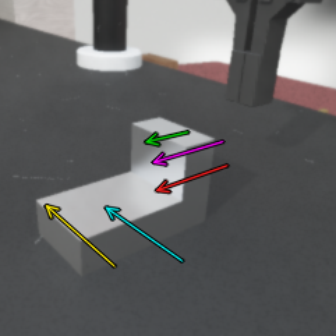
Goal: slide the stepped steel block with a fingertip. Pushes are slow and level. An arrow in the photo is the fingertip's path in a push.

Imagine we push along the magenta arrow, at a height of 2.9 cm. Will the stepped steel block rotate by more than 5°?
No.

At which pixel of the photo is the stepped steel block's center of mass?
(138, 195)

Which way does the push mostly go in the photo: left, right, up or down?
left

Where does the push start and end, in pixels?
From (222, 141) to (153, 162)
